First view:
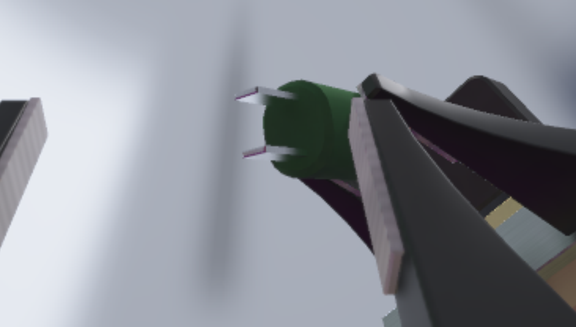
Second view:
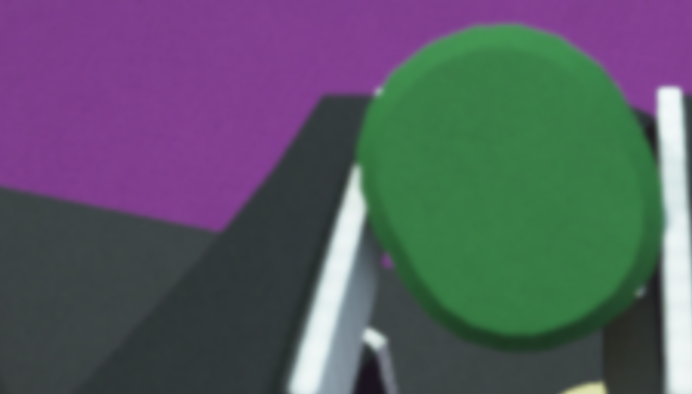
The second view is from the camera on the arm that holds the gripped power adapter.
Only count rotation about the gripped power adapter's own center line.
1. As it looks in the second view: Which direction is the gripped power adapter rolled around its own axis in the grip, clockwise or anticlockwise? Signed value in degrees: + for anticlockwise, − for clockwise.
29.1
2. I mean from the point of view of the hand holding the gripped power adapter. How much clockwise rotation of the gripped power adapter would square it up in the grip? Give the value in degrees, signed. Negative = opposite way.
29.1
